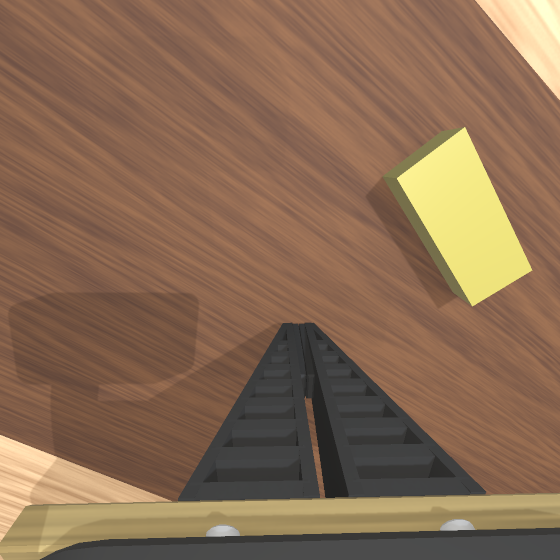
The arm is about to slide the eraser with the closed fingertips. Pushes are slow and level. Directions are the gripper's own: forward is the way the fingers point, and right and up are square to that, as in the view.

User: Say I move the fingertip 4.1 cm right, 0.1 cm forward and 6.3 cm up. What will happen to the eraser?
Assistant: It slides, and turns clockwise by about 40° (seen from above).

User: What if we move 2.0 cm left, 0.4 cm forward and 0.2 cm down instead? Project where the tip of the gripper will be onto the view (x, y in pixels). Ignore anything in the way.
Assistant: (246, 331)

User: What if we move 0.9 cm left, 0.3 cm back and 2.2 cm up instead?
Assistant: (273, 282)

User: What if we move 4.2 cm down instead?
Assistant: (294, 413)
